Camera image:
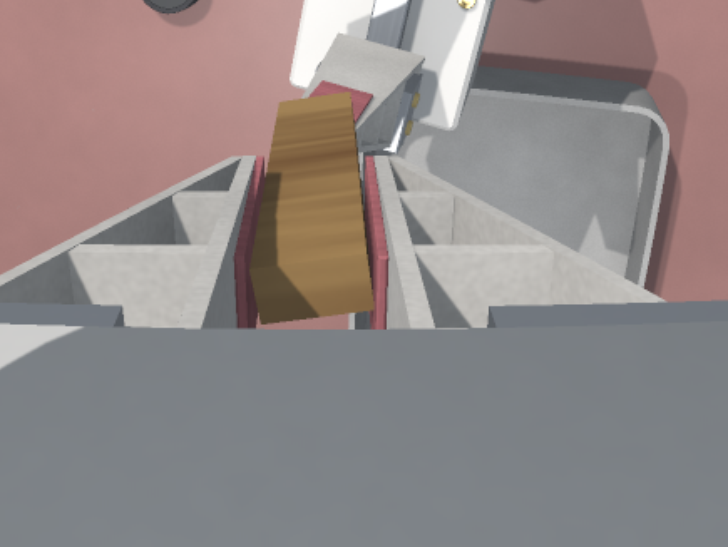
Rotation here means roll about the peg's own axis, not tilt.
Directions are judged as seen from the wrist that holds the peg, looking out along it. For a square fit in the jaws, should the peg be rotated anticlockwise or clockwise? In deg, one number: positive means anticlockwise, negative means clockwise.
-8
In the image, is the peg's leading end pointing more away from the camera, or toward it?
away
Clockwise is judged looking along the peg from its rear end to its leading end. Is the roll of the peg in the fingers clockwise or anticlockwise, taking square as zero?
anticlockwise
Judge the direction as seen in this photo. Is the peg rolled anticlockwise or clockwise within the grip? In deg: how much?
8 degrees anticlockwise
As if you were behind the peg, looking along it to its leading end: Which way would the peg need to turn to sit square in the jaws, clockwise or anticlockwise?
clockwise
